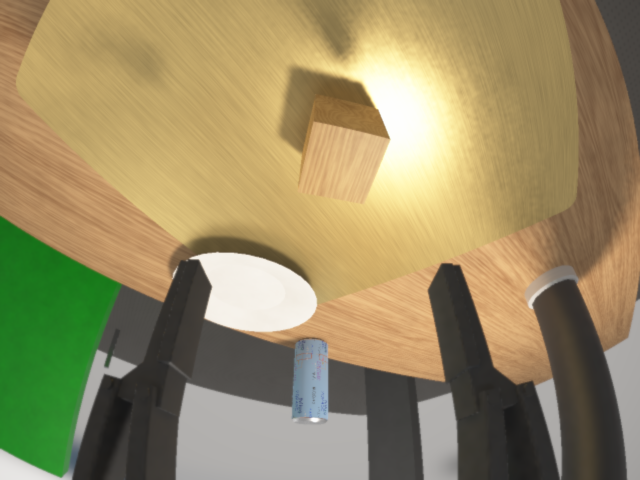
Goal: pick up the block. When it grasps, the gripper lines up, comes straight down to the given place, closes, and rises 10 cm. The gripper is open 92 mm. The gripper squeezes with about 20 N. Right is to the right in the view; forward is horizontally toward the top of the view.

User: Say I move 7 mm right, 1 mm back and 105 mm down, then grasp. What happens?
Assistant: It's held firmly, and lifts cleanly.

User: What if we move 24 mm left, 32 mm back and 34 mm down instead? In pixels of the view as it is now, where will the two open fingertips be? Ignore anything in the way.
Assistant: (199, 257) and (361, 261)

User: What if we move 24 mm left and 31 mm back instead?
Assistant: (183, 306) and (367, 314)

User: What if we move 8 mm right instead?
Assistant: (225, 274) and (451, 276)

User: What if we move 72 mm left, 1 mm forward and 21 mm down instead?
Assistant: (99, 234) and (260, 235)
